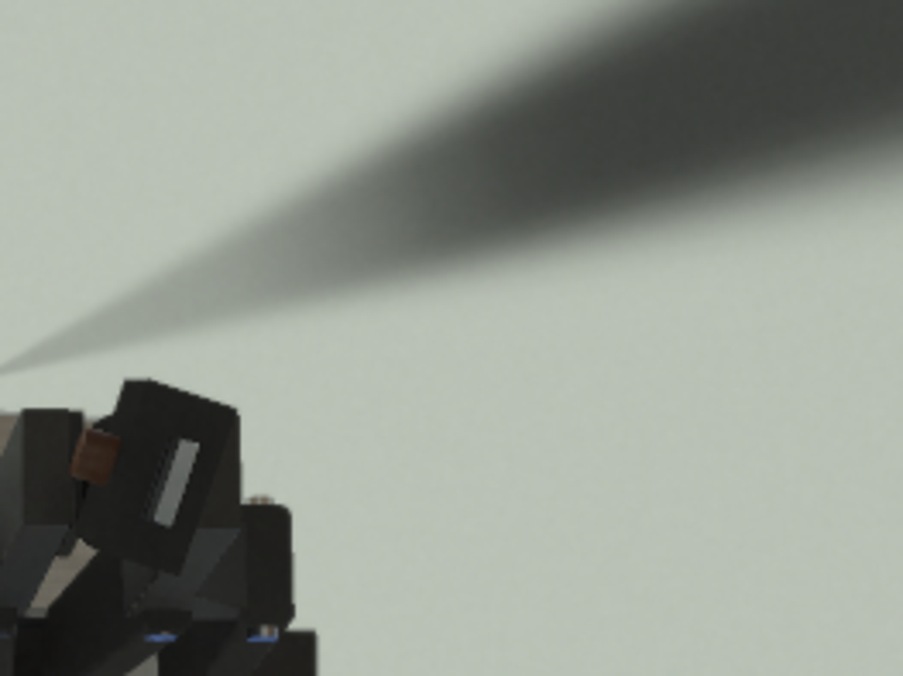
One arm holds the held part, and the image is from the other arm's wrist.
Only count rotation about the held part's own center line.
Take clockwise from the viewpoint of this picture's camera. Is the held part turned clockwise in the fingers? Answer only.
Yes
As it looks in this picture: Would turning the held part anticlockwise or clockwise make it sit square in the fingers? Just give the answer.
Anticlockwise
